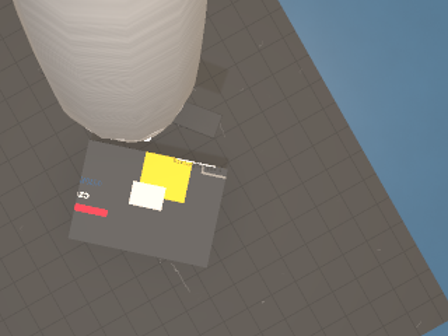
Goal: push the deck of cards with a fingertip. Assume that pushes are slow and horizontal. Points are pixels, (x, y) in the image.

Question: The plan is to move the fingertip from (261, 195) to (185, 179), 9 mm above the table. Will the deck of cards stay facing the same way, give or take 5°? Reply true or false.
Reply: false
